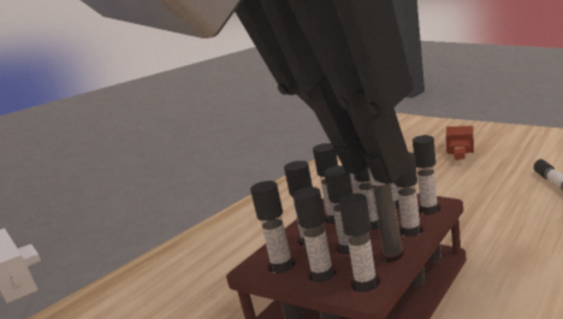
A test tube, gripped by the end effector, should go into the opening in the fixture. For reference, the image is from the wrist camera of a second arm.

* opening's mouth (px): (390, 254)
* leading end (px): (392, 252)
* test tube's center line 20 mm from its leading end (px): (386, 215)
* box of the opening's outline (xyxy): [378, 247, 402, 261]
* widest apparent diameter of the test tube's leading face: 18 px
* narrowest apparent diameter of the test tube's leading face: 9 px
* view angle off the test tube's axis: 59°
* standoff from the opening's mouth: 4 mm
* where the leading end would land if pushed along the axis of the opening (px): (393, 258)
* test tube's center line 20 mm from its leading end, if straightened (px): (388, 215)
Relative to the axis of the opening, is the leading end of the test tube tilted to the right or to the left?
right
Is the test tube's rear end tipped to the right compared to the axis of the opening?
no
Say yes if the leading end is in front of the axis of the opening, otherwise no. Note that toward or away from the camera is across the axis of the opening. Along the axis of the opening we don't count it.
yes
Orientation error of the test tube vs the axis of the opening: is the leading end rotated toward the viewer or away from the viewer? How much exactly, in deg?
2° toward
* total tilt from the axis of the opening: 3°
